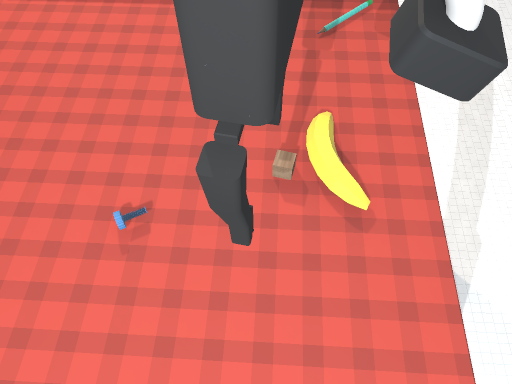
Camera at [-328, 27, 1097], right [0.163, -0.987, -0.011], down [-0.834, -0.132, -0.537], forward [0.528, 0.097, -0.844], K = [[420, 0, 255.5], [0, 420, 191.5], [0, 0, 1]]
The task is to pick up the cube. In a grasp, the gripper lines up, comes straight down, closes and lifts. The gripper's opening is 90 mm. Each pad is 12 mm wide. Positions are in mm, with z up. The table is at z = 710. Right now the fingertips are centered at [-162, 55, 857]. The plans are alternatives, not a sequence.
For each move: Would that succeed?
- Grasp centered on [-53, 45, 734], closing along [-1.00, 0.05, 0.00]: No.
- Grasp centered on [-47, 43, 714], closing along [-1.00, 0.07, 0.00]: Yes.
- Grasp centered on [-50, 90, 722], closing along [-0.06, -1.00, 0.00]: No.
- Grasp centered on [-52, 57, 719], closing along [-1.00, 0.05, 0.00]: Yes.
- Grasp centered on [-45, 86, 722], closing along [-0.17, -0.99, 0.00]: No.
